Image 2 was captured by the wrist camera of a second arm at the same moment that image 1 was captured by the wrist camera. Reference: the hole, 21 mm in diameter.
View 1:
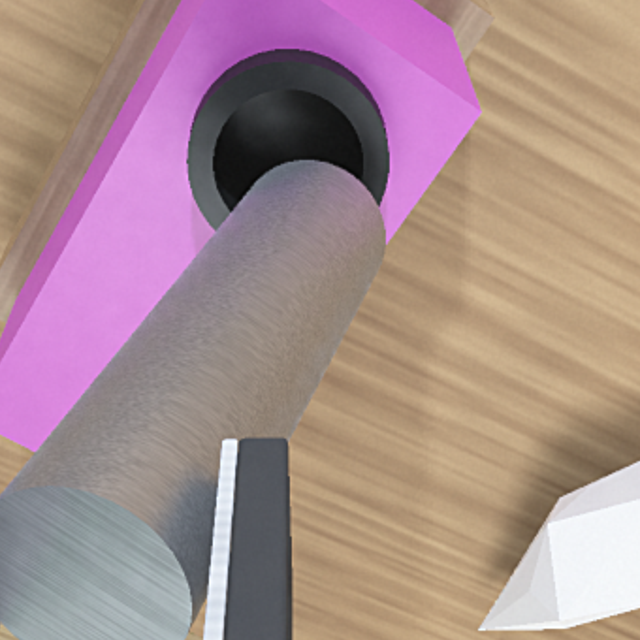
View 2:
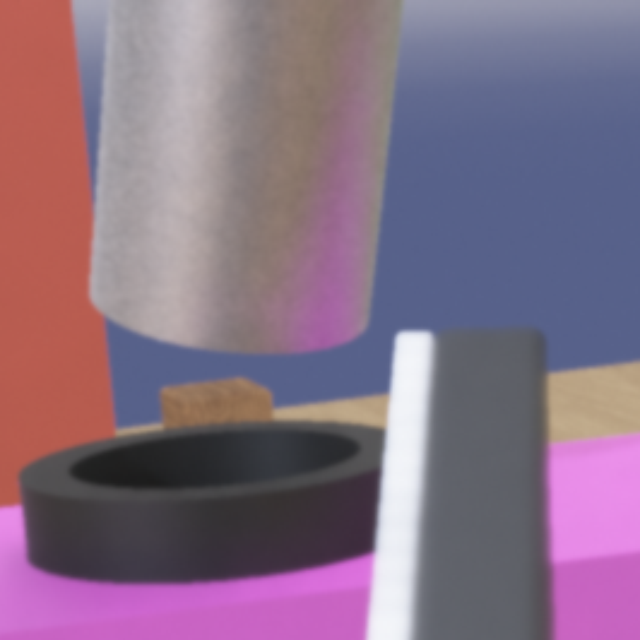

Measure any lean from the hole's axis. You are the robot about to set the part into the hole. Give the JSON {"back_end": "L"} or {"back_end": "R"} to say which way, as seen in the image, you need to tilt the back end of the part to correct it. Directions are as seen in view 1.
{"back_end": "R"}

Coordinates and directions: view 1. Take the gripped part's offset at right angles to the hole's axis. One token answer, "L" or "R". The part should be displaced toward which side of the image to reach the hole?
L

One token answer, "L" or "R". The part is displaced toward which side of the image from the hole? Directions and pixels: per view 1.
R

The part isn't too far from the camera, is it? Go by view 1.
Yes, it is.

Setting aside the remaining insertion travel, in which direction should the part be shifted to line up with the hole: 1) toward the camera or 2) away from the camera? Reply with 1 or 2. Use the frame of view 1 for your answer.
1

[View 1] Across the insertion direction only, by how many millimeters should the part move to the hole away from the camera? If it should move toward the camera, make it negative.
-5.8 mm
